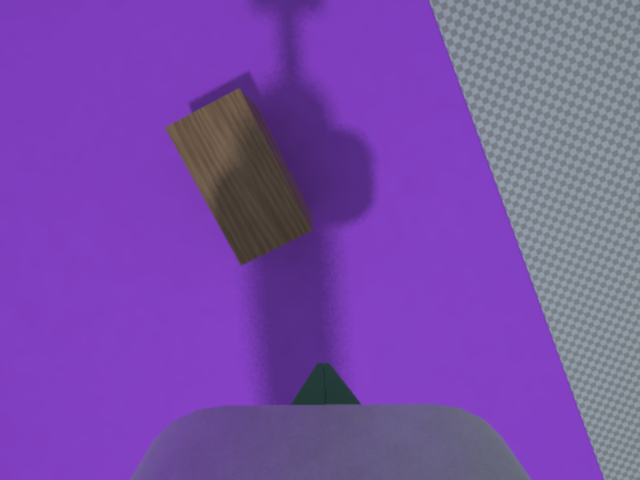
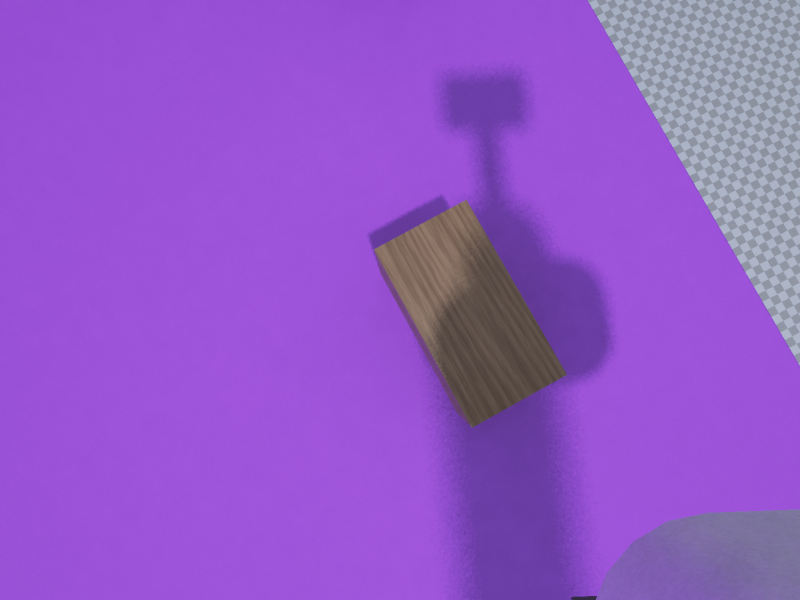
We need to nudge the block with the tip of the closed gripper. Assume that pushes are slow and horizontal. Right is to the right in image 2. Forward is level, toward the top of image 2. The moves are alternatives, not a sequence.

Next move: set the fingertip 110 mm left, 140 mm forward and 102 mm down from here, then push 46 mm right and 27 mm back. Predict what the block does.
It slides, and turns clockwise by about 10° (seen from above).

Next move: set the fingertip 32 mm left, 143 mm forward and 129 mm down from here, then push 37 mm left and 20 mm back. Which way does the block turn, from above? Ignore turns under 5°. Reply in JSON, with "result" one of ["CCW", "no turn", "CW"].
{"result": "CCW"}

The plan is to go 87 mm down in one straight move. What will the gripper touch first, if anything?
Nothing

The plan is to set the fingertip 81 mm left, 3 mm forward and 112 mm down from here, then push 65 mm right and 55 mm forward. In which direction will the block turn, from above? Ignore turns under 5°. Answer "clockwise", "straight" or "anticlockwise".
anticlockwise

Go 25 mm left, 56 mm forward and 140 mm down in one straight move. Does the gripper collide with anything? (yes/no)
yes
